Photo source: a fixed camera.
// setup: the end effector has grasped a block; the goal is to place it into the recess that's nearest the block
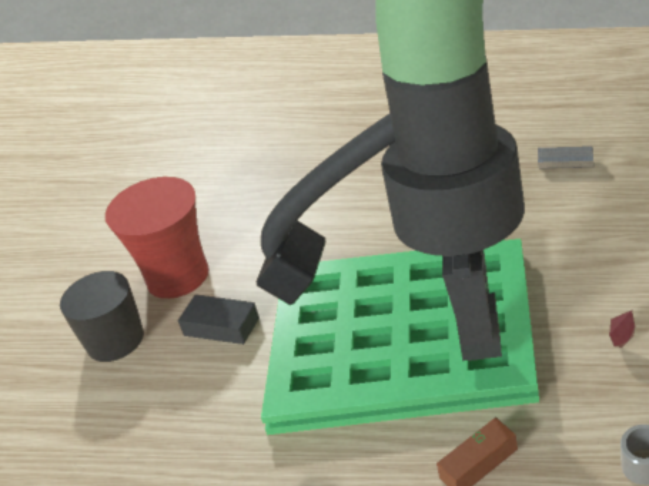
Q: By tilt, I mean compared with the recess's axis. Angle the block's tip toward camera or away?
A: toward

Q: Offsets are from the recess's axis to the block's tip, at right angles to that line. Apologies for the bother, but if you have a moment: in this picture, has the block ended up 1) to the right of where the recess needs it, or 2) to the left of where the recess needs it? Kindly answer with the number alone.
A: 2
